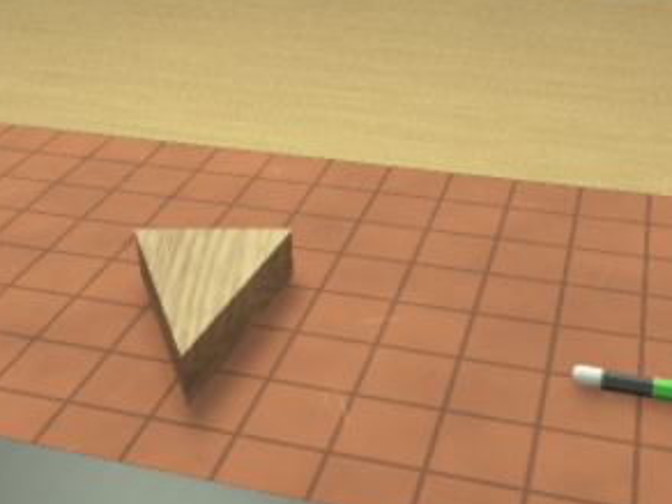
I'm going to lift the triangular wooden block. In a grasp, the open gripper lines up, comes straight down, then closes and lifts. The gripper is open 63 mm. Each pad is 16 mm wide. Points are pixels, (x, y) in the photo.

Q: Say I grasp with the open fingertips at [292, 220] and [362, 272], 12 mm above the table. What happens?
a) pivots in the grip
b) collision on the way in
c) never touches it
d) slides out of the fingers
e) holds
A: c
